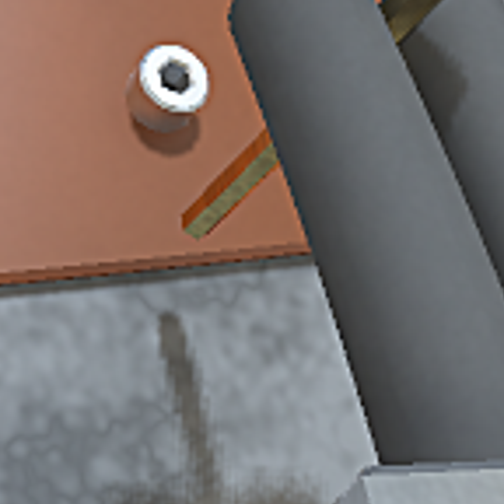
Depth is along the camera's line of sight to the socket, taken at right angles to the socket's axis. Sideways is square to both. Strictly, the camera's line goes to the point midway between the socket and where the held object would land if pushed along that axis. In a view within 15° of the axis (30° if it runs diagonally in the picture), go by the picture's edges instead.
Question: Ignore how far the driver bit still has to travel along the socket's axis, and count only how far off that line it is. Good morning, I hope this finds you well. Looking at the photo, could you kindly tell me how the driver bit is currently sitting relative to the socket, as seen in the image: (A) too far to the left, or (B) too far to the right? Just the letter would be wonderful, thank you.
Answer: B

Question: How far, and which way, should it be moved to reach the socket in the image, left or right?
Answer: 10 mm left

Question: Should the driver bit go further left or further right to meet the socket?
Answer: left

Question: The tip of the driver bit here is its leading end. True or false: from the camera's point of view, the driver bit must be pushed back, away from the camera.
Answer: True

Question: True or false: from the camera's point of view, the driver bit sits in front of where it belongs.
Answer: True

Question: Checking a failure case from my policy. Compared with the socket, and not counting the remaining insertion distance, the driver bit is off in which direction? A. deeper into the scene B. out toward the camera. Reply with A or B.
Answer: B
